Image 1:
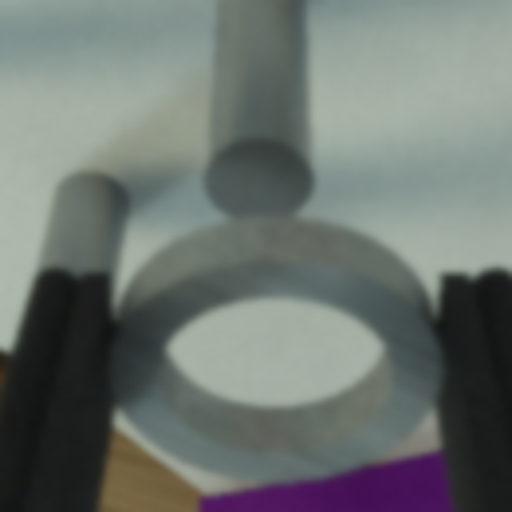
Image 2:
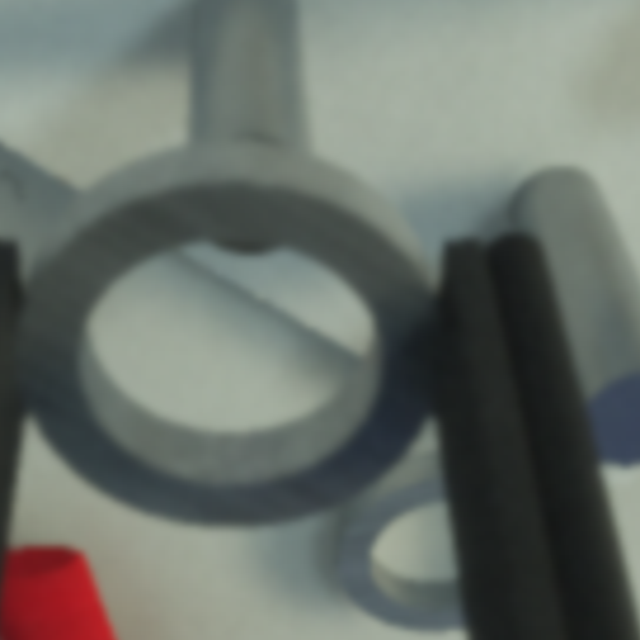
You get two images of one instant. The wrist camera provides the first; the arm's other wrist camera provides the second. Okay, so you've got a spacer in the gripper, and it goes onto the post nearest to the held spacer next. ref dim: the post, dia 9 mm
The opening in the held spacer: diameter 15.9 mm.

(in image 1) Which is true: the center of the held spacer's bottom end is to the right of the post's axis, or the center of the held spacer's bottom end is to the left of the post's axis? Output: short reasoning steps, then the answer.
Leading end at (275, 333), post at (258, 182)
Gap along the axis ≈ 16.4 mm
Pushed straight on, it lands at (275, 194)
Its miss has a component of 16.9 px to the right
Scale that way ≈ 12.32 px/mm
Offset = 16.9 / 12.32 = 1.4 mm
Answer: Right
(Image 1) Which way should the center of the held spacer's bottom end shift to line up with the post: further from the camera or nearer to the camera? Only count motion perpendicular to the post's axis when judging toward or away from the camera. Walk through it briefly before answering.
Image 1: leading end at (275, 333), post at (258, 182)
Image 2: leading end at (230, 319), post at (251, 197)
Let g be the gap along the axis, d the offset away from image 1's camera, and s the offset to the right in image 1
s ≈ 1.4 mm
In image 1 it looks 11.0 mm out along the axis: 0.61 g + 0.79 d - 0.01 s = 11.0
In image 2 it looks 6.8 mm out along the axis: 0.48 g - 0.87 d - 0.03 s = 6.8
Solving: g = 16.5 mm, d = 1.2 mm
Answer: Nearer
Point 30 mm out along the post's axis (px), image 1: (253, 465)
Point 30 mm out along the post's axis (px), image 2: (258, 491)
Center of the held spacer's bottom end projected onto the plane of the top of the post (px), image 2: (230, 180)
